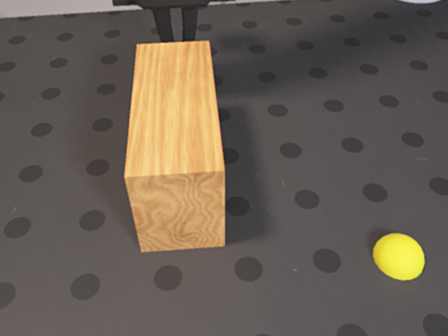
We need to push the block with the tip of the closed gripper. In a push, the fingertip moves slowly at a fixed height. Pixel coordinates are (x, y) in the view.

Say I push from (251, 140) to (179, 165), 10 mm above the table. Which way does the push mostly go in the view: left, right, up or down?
left

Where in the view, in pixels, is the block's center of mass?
(177, 138)

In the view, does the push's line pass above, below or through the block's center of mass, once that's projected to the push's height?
Through it

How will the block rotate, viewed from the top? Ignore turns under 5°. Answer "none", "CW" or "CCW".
none
